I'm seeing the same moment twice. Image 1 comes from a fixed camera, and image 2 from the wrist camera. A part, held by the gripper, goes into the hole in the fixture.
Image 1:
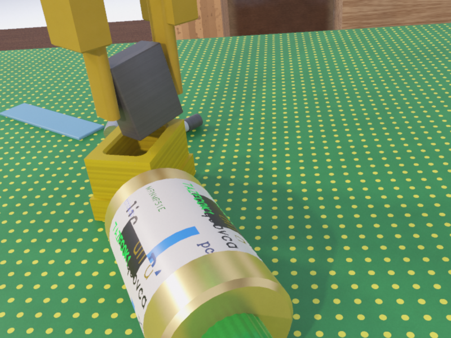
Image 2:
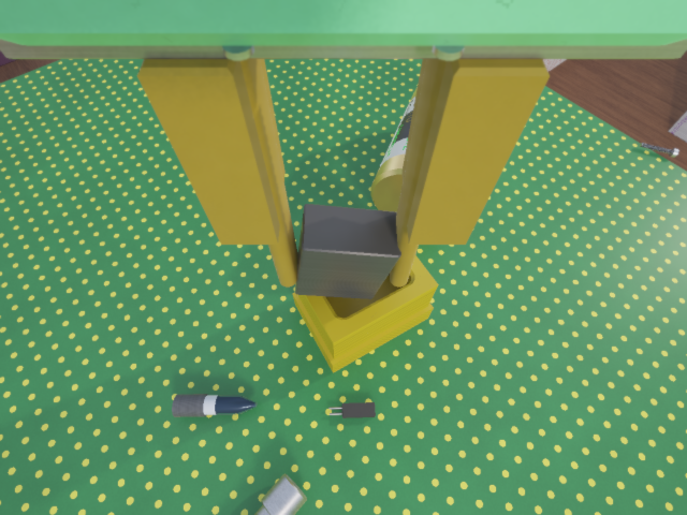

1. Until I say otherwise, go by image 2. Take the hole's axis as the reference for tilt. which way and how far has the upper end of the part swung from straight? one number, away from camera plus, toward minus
-3.8°
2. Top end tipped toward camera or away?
toward
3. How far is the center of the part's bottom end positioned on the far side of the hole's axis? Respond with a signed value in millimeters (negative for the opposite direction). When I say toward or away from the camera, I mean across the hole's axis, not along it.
-1.9
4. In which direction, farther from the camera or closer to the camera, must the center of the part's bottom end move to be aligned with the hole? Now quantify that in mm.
1.9 mm farther
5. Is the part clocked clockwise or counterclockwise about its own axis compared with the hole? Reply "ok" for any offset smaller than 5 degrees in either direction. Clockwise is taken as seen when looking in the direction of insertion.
Clockwise
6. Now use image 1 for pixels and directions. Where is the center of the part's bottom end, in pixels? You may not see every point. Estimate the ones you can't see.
(153, 123)
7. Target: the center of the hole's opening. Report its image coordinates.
(137, 137)
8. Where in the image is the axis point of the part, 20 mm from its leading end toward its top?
(141, 93)
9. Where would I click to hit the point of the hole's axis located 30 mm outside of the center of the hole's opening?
(127, 88)
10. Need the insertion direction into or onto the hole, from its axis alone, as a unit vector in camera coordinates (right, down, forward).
[0.08, 0.86, 0.50]
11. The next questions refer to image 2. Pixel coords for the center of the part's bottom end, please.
(334, 277)
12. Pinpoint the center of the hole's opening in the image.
(364, 278)
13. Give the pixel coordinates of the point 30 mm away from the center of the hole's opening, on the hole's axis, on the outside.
(368, 243)
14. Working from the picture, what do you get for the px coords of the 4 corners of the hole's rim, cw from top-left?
(314, 277), (387, 241), (414, 279), (340, 319)
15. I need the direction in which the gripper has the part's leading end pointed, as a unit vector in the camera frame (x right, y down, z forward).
[-0.16, 0.43, 0.89]
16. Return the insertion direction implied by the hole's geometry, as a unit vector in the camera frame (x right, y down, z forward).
[0.00, 0.50, 0.87]
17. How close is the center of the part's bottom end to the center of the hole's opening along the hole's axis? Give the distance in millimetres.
3.3 mm
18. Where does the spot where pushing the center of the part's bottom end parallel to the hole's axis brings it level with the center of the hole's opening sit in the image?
(334, 281)
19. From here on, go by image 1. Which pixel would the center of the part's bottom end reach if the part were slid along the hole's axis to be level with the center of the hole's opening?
(154, 128)
